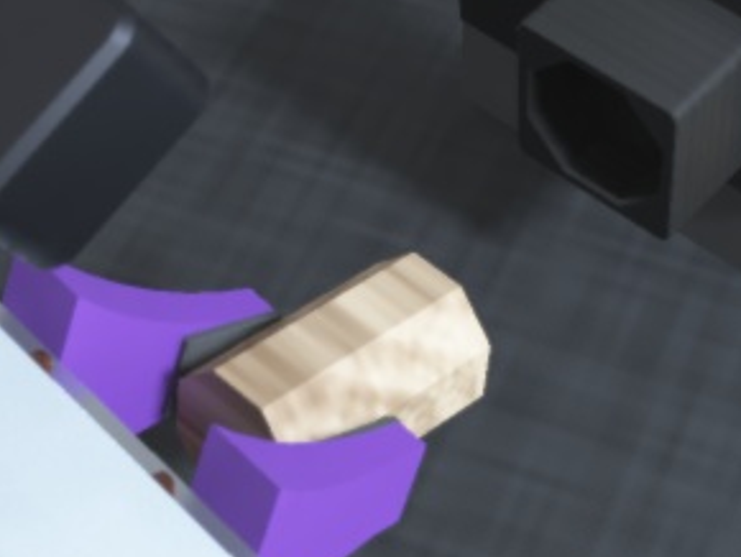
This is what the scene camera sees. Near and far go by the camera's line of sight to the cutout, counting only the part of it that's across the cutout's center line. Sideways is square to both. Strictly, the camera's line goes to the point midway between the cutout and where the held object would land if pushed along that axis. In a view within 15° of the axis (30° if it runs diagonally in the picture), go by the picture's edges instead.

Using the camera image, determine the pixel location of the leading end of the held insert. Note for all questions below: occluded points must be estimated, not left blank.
[429, 328]
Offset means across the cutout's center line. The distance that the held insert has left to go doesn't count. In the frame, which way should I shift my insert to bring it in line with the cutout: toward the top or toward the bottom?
top
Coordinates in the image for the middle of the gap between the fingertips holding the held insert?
[325, 400]
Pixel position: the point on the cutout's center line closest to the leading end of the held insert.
[425, 291]
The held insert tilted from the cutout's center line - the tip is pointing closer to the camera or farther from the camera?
Farther
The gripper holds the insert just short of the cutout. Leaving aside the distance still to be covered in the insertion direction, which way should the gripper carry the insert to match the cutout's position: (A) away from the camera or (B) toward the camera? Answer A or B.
B
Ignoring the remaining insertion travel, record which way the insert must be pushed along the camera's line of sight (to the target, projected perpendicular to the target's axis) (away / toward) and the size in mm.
Toward, 10.0 mm
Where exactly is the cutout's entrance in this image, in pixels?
[593, 134]
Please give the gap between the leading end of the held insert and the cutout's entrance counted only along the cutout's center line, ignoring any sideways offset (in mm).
51.0
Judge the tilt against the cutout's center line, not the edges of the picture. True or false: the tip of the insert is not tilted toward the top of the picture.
True
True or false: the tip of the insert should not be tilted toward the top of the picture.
False
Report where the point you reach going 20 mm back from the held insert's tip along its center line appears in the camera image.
[353, 376]
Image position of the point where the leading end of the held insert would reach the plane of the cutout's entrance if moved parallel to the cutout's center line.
[594, 171]
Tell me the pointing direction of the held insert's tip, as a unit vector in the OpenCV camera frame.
[0.65, -0.34, 0.68]
